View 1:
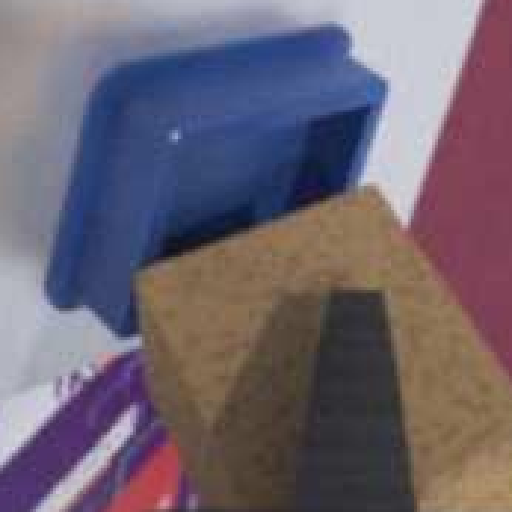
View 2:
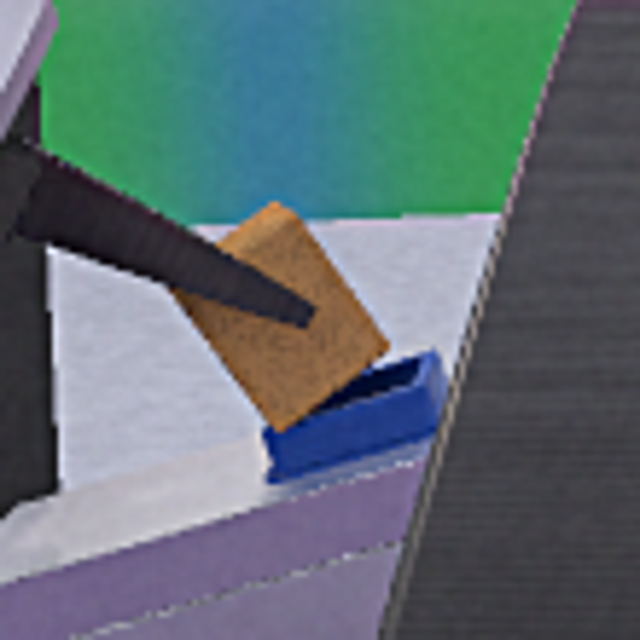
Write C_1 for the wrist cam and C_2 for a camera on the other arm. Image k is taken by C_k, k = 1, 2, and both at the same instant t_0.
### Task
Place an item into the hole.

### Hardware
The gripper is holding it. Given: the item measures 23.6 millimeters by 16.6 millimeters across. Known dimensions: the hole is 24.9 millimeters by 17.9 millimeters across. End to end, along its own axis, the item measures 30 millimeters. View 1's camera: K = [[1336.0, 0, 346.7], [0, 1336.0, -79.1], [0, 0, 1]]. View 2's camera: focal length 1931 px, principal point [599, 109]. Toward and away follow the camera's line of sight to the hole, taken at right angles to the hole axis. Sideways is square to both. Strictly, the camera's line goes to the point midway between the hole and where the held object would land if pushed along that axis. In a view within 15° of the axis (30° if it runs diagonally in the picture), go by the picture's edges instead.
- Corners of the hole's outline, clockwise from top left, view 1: [185, 152], [373, 102], [327, 249], [141, 318]

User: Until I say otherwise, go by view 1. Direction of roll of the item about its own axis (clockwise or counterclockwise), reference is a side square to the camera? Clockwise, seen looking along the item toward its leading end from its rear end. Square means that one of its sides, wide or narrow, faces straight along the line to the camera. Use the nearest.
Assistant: Clockwise
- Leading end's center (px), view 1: [255, 278]
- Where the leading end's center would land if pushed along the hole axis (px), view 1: [231, 256]
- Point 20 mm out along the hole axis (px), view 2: [314, 282]
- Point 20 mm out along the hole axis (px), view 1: [413, 329]

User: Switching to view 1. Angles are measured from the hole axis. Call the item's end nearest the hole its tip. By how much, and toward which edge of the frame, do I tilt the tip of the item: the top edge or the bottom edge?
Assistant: 16° toward the bottom edge

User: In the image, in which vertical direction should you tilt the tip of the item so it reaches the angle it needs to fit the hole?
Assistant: Down
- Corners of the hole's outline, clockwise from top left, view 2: [292, 394], [424, 354], [413, 383], [274, 425]
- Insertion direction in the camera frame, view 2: [0.30, 0.94, 0.13]

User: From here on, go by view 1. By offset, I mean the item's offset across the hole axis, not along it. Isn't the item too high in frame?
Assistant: No
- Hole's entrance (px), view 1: [262, 205]

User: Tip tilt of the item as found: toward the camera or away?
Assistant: As found, the tip is tilted 6° away from the camera.

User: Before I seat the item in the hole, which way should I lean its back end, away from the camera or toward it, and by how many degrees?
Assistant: Away from the camera, by 6 degrees.
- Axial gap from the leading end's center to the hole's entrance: 4 mm
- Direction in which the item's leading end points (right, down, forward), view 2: [0.52, 0.81, 0.26]
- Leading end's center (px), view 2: [326, 382]
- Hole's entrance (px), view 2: [351, 389]
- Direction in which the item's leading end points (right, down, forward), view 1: [-0.46, -0.55, 0.70]
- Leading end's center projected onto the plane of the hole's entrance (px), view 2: [333, 402]
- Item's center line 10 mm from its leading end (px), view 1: [302, 360]

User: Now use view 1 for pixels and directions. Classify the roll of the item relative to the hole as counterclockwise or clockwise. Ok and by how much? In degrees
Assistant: Counterclockwise, 21°

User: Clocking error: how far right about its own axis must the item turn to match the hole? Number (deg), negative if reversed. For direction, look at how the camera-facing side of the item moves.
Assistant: 21
